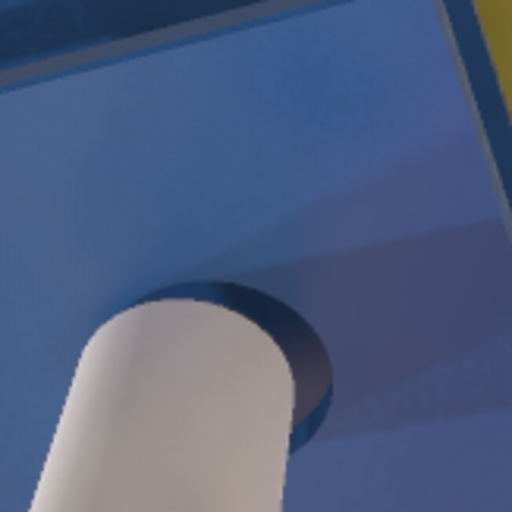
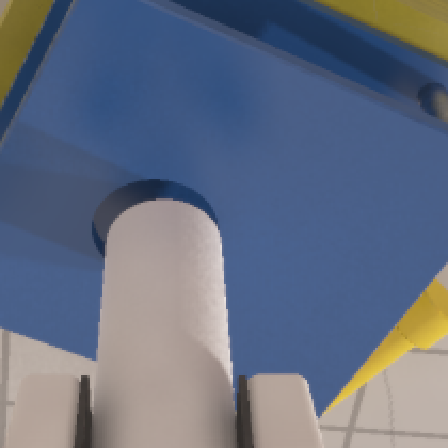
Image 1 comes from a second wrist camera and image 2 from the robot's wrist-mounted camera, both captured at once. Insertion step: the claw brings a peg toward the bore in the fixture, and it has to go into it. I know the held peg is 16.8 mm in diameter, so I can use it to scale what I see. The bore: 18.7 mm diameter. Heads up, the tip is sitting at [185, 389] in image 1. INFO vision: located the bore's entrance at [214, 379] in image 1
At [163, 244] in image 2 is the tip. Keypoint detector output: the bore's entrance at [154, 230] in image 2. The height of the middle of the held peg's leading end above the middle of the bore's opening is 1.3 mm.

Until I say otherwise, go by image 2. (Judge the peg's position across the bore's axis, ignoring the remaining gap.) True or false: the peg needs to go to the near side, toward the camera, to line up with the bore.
True
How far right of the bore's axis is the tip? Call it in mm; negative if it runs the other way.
1
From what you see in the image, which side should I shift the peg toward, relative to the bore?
The left
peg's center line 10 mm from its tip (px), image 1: [160, 499]
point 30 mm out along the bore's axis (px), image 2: [151, 413]
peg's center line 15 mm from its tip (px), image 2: [163, 327]
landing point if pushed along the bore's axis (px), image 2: [163, 238]
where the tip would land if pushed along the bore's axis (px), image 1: [188, 376]
